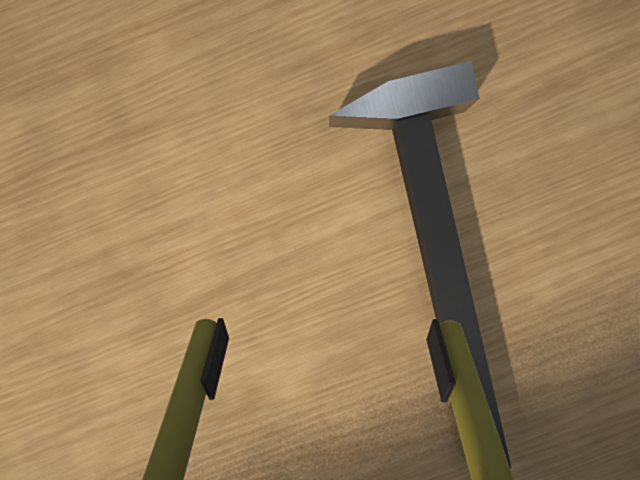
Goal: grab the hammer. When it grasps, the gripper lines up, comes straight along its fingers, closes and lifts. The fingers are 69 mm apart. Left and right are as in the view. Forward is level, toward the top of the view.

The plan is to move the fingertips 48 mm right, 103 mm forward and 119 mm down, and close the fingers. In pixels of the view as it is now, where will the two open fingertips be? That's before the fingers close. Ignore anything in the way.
(347, 129) and (450, 128)

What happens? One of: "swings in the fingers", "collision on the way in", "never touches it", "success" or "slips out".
success

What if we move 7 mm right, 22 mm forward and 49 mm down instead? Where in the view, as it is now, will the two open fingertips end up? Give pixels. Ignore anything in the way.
(270, 256) and (415, 256)

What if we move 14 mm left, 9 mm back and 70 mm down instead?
(238, 309) and (365, 310)
